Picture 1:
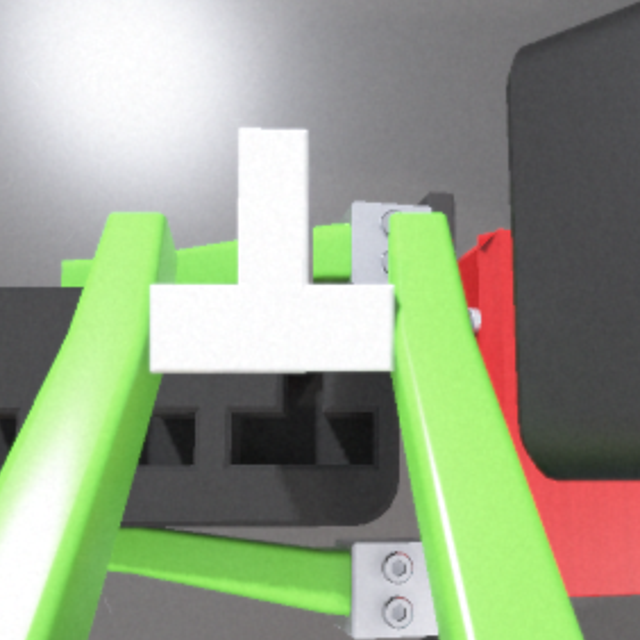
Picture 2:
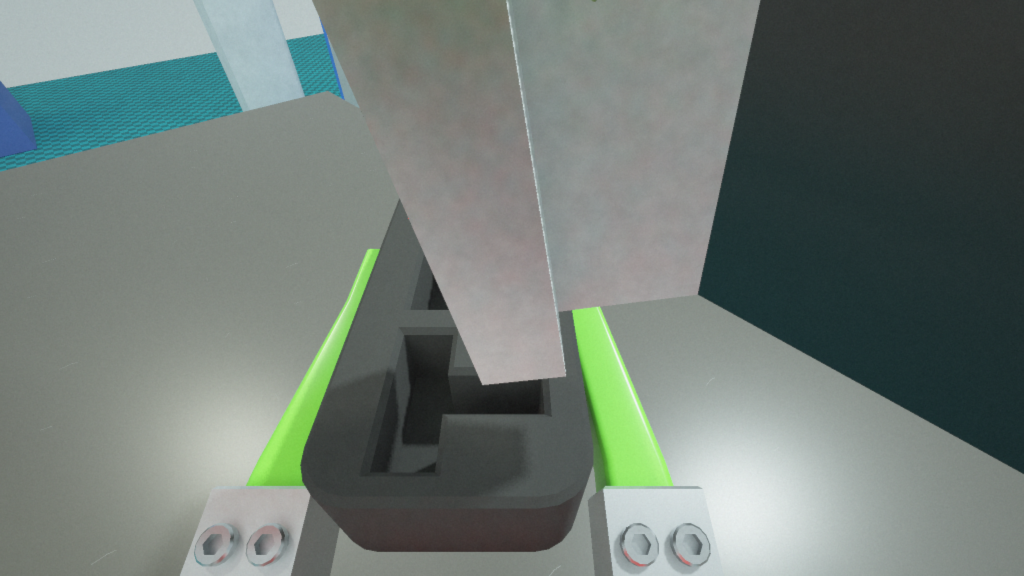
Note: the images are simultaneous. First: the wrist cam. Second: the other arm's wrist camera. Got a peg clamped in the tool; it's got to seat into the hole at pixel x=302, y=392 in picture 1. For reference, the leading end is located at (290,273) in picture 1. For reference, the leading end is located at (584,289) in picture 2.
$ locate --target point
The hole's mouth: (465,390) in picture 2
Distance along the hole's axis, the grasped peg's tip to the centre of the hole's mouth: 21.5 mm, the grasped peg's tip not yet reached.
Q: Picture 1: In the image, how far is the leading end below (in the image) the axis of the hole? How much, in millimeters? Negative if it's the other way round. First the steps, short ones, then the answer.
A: Leading end at (290,273), hole at (302,392)
Gap along the axis ≈ 21.5 mm
Pushed straight in, it lands at (299,301)
Its miss has a component of 91.3 px toward the top of the picture
Scale that way ≈ 5.6 px/mm
Offset = 91.3 / 5.6 = 16.3 mm
=> -16.3
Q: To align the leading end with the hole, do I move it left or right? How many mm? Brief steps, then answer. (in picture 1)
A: Leading end at (290,273), hole at (302,392)
Gap along the axis ≈ 21.5 mm
Pushed straight in, it lands at (299,301)
Its miss has a component of 4.3 px left
Scale that way ≈ 5.65 px/mm
Offset = 4.3 / 5.65 = 0.8 mm
=> 0.8 mm right
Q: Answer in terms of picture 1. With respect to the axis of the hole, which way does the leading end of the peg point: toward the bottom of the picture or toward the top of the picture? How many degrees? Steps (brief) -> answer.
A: Leading end at (290,273)
30 mm back along its center line: (281,262)
If it were straight, that would be at (272,217)
The difference has a component of 43.1 px toward the bottom of the picture
At about 7.89 px/mm, that's 43.1 / 7.89 = 5.5 mm
Its tail end leans asin(5.5 / 30) = 11° that way, so its leading end points toward the top of the picture
=> 11° up
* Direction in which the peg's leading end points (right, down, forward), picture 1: [-0.05, 0.00, 1.00]
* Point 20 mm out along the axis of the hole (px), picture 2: (453,302)
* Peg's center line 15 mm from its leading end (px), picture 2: (576,184)
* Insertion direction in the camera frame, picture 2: [0.00, 0.73, 0.69]
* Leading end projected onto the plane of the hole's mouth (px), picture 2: (567,386)
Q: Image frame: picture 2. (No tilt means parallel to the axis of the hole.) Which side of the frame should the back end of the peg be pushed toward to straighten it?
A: Right
